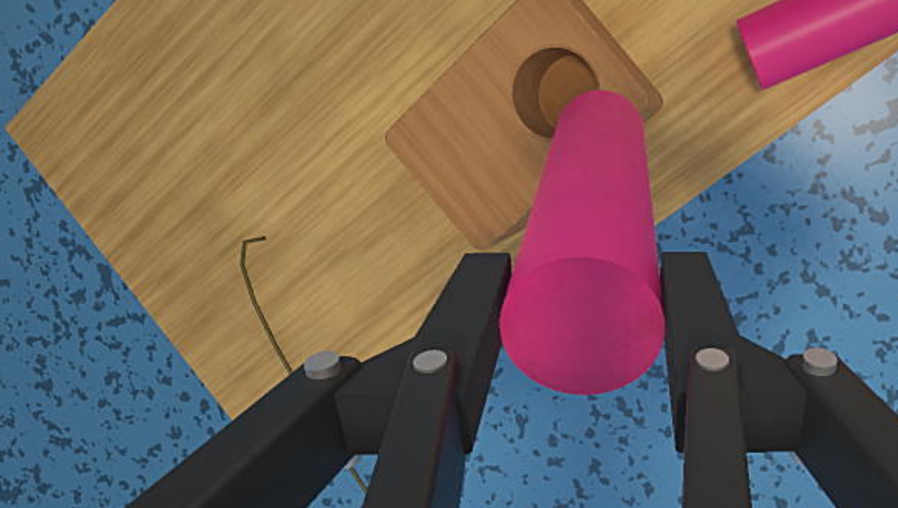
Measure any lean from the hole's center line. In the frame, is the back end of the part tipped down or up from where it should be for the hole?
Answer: down
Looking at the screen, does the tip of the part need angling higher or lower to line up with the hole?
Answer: Lower
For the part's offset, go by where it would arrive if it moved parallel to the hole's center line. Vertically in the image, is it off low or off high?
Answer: Low
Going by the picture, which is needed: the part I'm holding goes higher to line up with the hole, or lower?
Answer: higher
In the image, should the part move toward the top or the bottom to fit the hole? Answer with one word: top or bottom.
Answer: top
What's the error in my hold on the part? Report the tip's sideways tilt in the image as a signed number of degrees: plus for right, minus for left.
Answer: -11°
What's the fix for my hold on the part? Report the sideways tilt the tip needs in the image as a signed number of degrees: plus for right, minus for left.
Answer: 11°
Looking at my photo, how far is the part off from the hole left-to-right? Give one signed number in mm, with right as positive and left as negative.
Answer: +24.3 mm
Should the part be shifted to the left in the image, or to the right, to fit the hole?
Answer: It should be shifted to the left.
